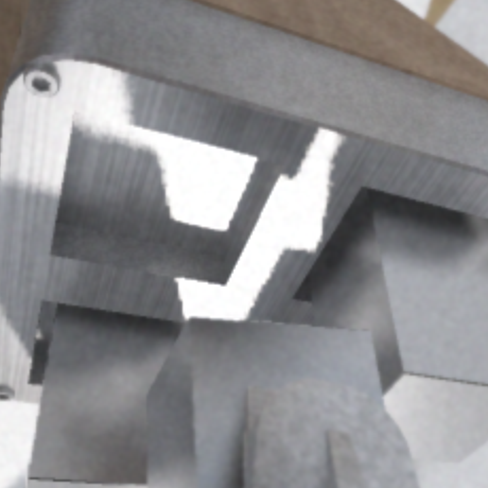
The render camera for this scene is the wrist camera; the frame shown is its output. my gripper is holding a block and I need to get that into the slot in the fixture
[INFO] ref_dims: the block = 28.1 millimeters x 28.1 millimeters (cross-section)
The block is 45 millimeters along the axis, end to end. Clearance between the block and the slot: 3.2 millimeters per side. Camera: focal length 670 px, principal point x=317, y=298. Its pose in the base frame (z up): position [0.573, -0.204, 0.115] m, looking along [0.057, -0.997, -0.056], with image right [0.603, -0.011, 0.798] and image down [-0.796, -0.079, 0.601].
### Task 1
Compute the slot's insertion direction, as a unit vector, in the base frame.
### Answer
[0.61, -0.54, -0.59]
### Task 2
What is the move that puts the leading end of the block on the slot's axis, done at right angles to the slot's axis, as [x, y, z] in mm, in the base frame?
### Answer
[-7.5, 5.6, -12.9]
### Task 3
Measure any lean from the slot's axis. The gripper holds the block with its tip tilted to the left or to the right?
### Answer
The tip is tilted to the left.
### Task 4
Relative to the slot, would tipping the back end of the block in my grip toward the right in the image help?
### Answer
No
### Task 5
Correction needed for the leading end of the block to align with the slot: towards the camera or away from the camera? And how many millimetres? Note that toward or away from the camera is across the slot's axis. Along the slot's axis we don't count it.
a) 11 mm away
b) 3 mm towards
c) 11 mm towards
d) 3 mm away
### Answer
b
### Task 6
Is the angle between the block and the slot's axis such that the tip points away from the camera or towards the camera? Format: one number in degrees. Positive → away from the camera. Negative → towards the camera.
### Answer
-8
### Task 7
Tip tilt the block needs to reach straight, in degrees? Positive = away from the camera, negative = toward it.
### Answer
+8°
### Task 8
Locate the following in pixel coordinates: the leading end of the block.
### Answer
x=253, y=362
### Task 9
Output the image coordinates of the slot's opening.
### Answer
x=162, y=212
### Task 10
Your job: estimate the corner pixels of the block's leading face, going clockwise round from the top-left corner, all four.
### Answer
x=189, y=313, x=370, y=329, x=299, y=398, x=146, y=392
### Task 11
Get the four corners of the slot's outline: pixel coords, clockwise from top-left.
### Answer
x=74, y=111, x=285, y=166, x=226, y=287, x=49, y=255
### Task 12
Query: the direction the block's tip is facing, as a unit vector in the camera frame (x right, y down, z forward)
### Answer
[-0.13, -0.87, 0.48]
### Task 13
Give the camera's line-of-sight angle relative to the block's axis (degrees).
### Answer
66°
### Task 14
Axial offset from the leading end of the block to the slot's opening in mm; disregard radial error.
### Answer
30 mm
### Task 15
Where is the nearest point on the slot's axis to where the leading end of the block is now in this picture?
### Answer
x=153, y=351
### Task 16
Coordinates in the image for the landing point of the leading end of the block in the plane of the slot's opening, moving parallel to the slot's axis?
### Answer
x=247, y=228
